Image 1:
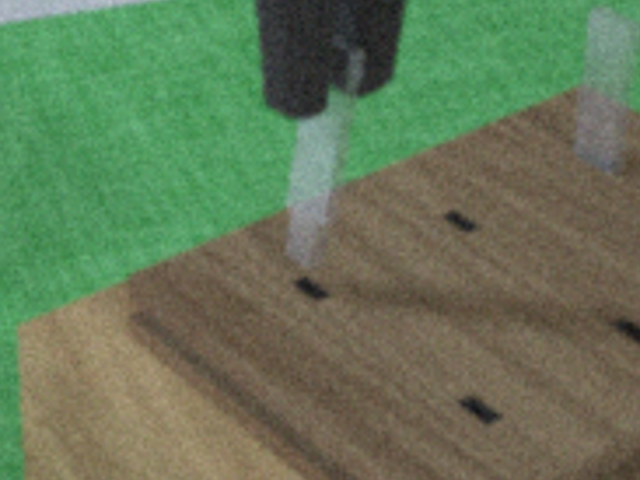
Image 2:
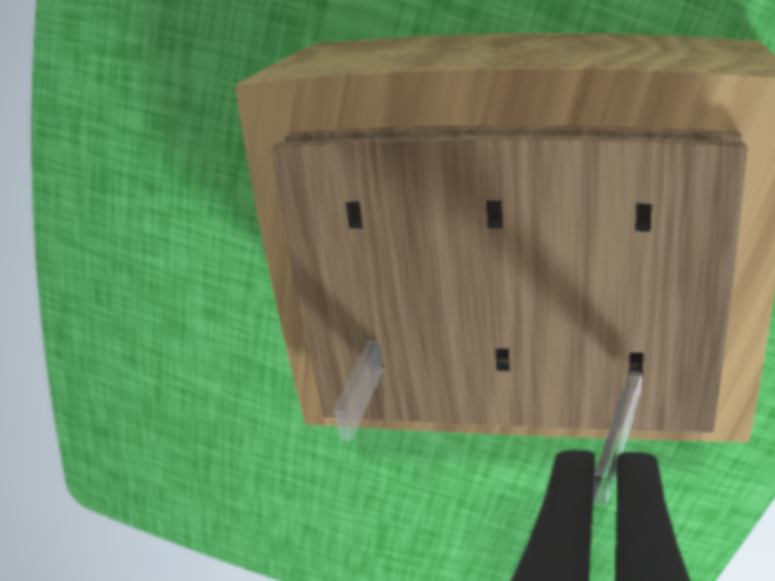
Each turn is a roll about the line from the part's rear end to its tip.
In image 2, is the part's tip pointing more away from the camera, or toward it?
Away
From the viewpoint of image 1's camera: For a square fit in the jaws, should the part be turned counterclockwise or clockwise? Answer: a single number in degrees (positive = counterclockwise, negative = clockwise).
0
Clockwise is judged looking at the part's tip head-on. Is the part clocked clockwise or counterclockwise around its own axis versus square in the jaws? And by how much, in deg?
0°
